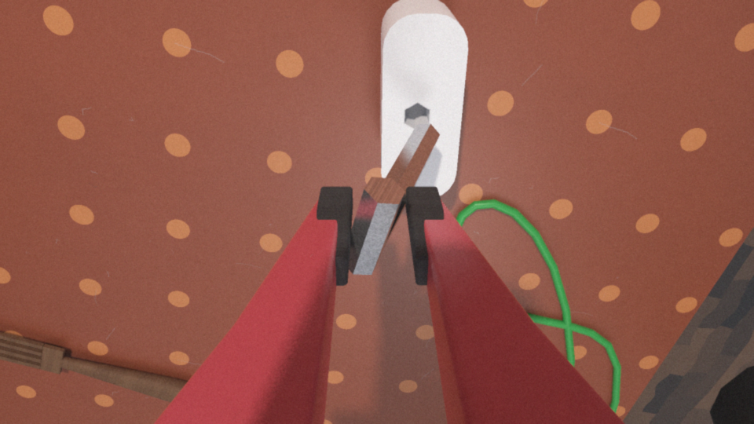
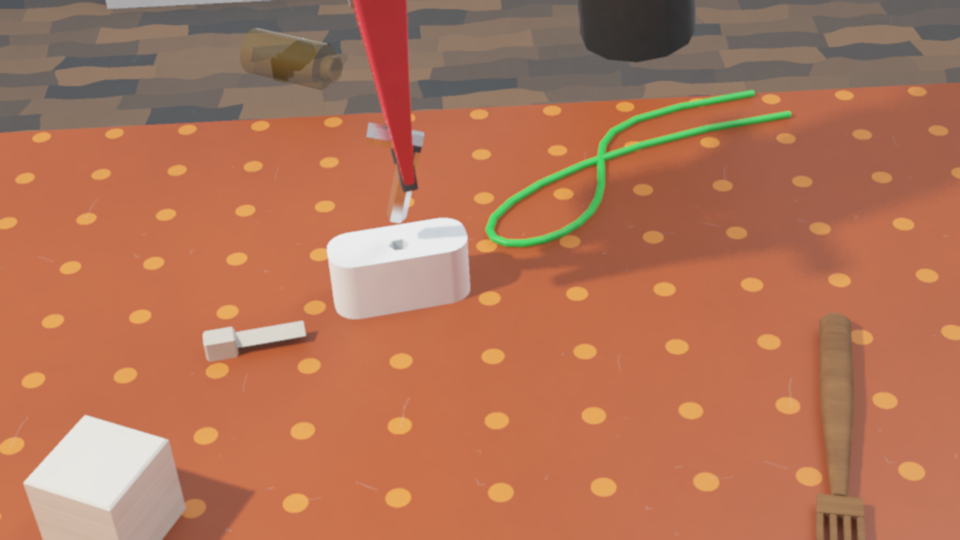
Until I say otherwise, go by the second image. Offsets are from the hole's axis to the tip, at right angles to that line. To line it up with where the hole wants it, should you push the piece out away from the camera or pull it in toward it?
Pull in
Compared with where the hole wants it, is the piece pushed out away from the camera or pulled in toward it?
Pushed out
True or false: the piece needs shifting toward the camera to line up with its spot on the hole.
True
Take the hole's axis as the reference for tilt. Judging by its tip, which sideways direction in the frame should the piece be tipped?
Right
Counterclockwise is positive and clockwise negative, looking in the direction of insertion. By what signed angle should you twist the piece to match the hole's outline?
+16.0°
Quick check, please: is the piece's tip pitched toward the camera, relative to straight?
No
